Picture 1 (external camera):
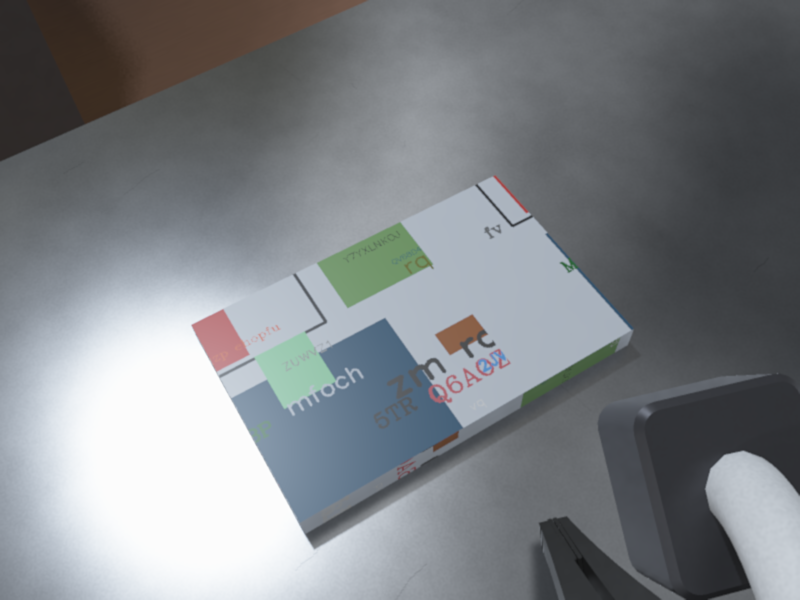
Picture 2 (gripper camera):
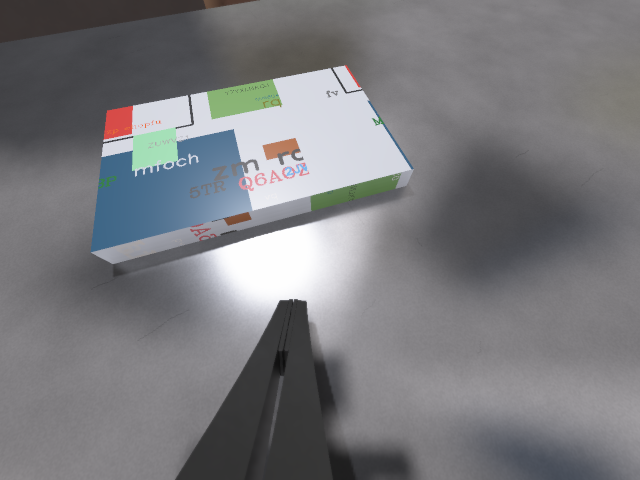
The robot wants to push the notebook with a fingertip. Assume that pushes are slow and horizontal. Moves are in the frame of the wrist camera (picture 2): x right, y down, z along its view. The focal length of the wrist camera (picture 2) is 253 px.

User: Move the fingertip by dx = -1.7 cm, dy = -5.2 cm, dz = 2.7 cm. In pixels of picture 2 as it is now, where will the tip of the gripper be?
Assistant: (262, 179)

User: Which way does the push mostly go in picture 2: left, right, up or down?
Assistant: up

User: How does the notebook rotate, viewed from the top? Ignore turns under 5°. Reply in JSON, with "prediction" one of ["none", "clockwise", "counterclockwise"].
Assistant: {"prediction": "none"}

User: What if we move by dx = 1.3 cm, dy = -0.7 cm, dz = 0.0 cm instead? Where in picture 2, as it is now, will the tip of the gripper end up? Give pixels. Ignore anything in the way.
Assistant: (331, 291)
